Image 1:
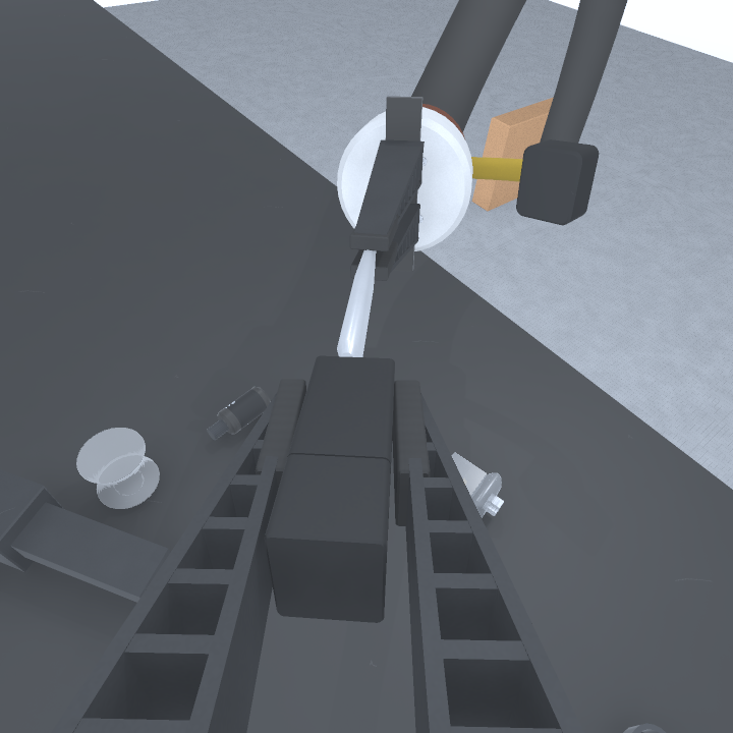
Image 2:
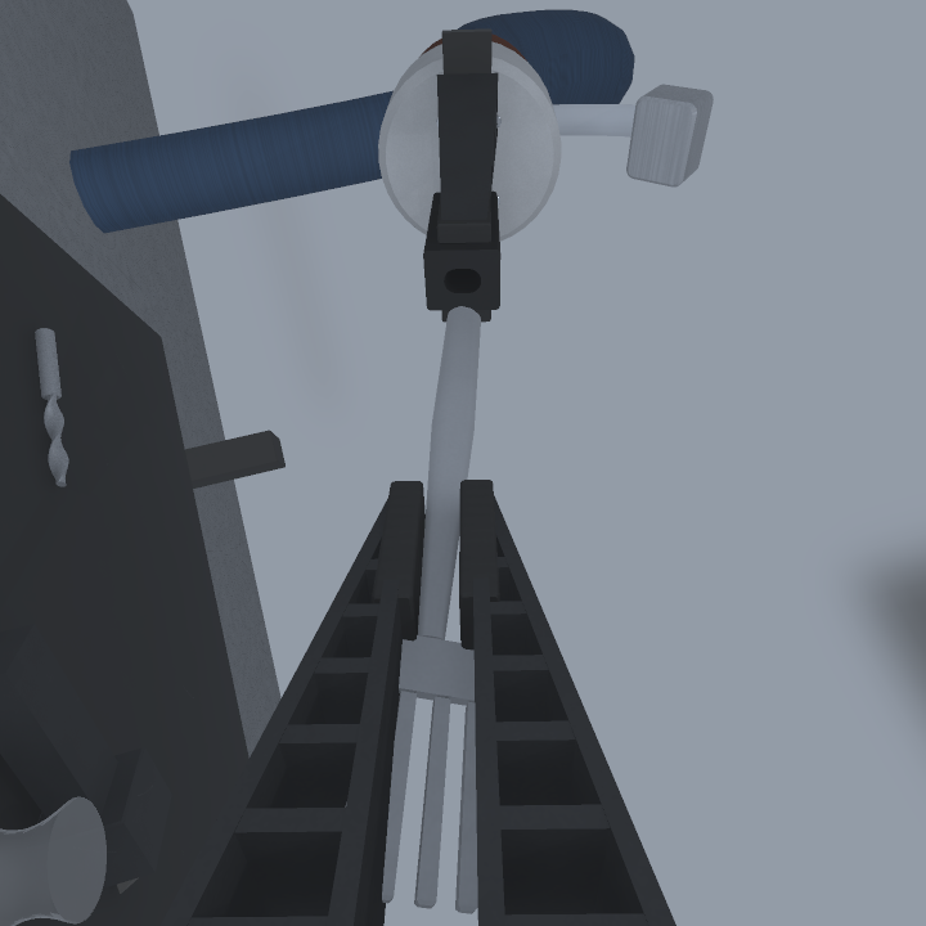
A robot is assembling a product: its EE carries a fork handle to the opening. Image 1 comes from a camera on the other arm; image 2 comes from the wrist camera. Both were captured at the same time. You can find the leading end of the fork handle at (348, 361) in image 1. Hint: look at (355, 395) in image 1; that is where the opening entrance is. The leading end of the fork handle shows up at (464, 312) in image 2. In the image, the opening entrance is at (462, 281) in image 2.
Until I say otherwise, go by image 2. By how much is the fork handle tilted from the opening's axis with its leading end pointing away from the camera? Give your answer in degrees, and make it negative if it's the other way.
0
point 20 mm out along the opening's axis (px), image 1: (361, 355)
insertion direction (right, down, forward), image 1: [-0.07, 0.55, -0.83]
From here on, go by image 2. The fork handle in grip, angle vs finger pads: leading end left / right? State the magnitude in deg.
right, 3°
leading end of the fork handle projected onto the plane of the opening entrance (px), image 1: (342, 391)
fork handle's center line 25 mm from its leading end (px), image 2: (460, 355)
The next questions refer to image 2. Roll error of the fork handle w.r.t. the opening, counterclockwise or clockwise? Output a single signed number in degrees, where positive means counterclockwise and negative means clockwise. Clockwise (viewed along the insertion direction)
-14
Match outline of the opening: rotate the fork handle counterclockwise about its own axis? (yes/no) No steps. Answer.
yes
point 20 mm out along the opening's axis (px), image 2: (461, 310)
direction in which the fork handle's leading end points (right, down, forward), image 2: [0.05, -0.65, 0.76]
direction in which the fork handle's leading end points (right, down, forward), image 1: [-0.07, 0.53, -0.85]
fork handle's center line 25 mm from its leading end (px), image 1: (356, 322)
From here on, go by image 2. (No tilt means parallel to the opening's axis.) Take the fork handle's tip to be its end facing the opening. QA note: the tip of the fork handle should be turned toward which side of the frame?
Left
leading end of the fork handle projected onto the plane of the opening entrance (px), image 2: (465, 291)
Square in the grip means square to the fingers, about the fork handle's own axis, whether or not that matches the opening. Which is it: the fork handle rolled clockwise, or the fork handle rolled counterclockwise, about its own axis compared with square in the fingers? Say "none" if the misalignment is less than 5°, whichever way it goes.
clockwise
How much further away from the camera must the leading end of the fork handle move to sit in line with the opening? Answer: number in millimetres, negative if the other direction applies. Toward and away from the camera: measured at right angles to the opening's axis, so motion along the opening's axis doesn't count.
-3.5
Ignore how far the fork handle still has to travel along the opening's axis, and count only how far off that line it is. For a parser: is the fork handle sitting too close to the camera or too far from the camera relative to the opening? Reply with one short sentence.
It is too far from the camera.
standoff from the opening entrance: 14.9 mm
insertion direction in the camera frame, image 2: [0.02, -0.65, 0.76]
